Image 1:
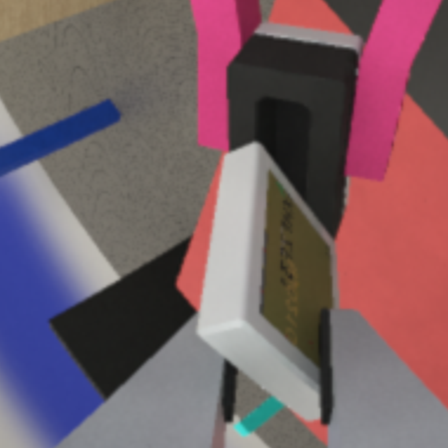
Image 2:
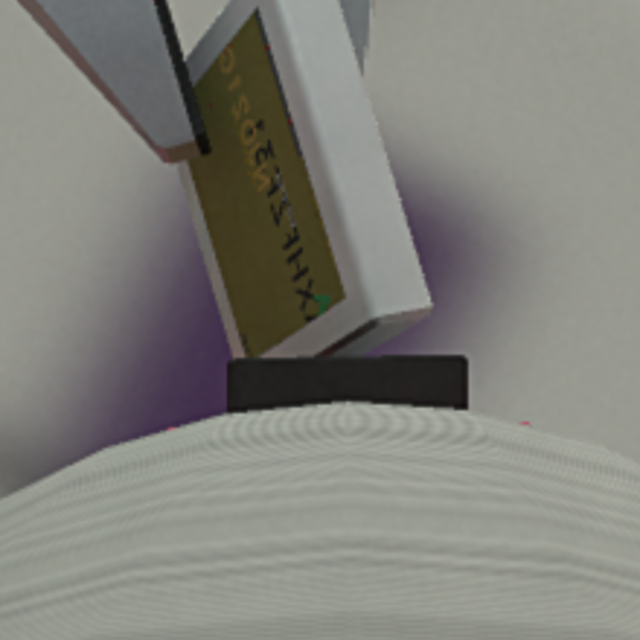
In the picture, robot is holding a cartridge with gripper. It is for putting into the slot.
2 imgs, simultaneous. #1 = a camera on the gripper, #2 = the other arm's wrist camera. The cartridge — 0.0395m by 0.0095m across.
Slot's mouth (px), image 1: [281, 174]
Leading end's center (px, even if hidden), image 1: [283, 202]
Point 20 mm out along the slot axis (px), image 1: [253, 229]
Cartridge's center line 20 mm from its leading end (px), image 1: [281, 265]
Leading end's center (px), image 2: [333, 363]
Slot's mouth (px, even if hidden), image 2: [347, 386]
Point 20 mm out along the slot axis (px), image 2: [345, 236]
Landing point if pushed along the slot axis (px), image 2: [334, 391]
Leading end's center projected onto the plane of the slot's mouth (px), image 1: [287, 192]
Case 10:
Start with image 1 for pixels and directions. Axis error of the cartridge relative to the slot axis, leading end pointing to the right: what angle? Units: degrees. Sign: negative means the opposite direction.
-16
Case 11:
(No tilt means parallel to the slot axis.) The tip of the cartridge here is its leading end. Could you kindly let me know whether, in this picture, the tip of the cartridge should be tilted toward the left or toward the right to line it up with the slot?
The tip should be tilted toward the right.
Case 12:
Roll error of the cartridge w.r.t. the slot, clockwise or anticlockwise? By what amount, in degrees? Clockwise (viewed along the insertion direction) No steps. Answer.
Anticlockwise, 30 degrees
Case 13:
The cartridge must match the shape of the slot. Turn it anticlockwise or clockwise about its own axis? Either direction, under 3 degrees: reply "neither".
Clockwise
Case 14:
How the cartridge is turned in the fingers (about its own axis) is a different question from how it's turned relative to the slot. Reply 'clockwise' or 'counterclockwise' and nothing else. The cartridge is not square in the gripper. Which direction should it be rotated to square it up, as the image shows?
clockwise
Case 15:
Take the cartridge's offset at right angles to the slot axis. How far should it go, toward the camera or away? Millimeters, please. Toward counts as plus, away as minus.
+4.6 mm
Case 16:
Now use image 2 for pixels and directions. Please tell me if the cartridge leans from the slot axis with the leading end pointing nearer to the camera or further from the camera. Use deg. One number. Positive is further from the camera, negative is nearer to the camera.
-1
